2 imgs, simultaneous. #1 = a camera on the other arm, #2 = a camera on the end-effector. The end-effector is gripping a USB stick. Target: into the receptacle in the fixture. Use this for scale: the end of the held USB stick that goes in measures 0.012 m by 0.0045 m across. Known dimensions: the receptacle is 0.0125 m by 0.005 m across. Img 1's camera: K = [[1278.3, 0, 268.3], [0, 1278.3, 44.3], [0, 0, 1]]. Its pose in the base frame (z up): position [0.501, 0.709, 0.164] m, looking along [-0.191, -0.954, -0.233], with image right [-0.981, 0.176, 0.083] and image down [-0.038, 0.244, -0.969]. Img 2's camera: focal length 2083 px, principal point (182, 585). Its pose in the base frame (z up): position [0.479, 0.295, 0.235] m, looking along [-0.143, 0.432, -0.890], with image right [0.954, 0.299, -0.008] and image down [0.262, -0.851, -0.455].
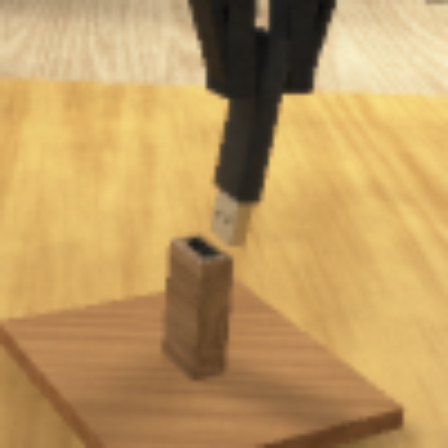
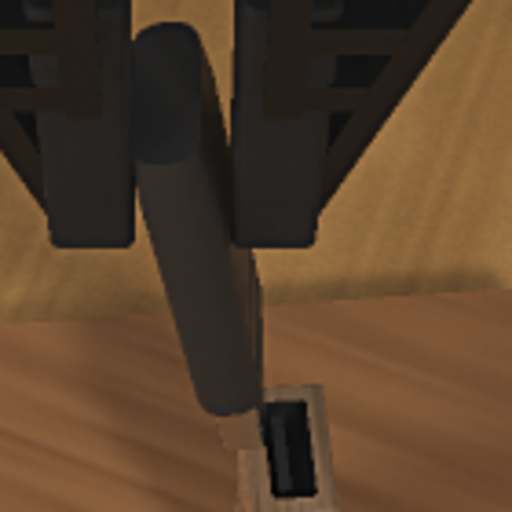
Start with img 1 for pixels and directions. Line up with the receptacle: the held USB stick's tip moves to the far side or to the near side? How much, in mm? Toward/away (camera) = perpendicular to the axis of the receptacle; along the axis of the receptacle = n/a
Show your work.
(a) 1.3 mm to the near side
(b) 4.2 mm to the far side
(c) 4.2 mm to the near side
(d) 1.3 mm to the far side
Img 1: tip at (226, 239), receptacle at (201, 247)
Img 2: tip at (244, 403), receptacle at (289, 448)
Let g be the gap along the axis, d the offset away from img 1's camera, and s the offset to the right in img 1
s ≈ 6.1 mm
In img 1 it looks 2.5 mm out along the axis: 0.92 g + 0.39 d = 2.5
In img 2 it looks 4.7 mm out along the axis: 0.51 g - 0.8 d + 0.32 s = 4.7
Solving: g = 3.3 mm, d = -1.3 mm
So: d
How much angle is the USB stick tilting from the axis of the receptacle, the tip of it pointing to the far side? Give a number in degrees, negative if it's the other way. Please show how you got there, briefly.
If it were straight, the USB stick would be seen about 68° from end-on
It's seen about 73° from end-on
Its tail end leans 73 - 68 = 5° to the far side, so its tip points to the near side
So: -5
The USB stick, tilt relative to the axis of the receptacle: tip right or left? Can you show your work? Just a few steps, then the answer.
Tip at (226, 239)
50 mm back along its center line: (266, 46)
If it were straight, that would be at (242, 46)
The difference has a component of 24.3 px right
At about 4.09 px/mm, that's 24.3 / 4.09 = 5.9 mm
Its tail end leans asin(5.9 / 50) = 7° that way, so its tip points left
So: left
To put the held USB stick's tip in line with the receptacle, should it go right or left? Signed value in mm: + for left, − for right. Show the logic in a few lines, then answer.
Tip at (226, 239), receptacle at (201, 247)
Gap along the axis ≈ 3.3 mm
Pushed straight in, it lands at (225, 251)
Its miss has a component of 24.3 px right
Scale that way ≈ 3.96 px/mm
Offset = 24.3 / 3.96 = 6.1 mm
So: 6.1
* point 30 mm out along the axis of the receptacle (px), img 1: (210, 134)
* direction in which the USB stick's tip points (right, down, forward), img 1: [-0.20, 0.97, 0.14]
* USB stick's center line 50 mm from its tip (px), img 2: (171, 117)
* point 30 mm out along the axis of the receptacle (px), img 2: (300, 290)
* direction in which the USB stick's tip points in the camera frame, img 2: [0.16, 0.43, 0.89]
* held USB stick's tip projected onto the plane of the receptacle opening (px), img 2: (244, 418)
